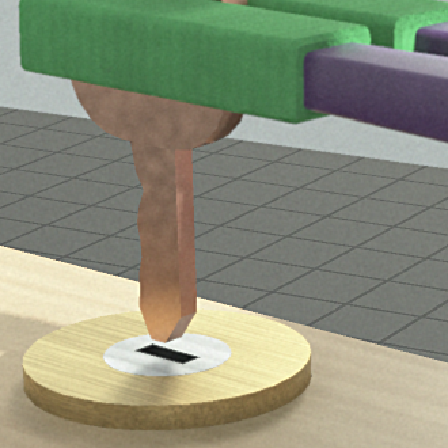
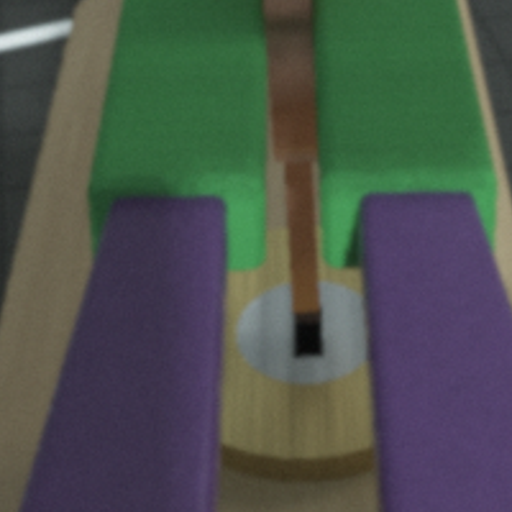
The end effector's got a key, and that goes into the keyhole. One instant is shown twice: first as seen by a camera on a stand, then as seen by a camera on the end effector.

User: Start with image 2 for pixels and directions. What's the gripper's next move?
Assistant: It's lined up and straight, so slide it straight in.
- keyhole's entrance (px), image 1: (167,354)
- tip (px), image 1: (166,338)
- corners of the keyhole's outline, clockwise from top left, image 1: (134,351), (152,344), (201,357), (182,364)
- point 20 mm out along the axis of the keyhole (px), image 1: (160,150)
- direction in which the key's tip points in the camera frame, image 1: [0.00, 0.95, 0.30]
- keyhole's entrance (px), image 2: (307,330)
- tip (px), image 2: (307,314)
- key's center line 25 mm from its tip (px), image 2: (293,58)
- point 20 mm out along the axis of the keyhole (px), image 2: (296,130)
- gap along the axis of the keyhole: 1.6 mm
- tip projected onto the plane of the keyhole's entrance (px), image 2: (307,329)
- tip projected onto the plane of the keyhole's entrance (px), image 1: (167,354)
